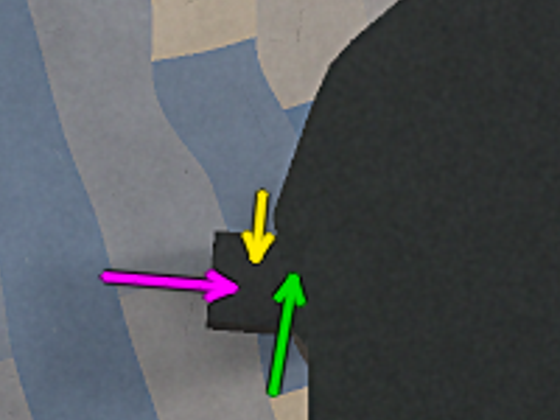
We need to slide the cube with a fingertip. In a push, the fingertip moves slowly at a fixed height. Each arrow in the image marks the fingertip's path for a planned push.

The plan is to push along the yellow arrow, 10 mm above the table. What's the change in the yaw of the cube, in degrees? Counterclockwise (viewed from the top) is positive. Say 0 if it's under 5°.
0
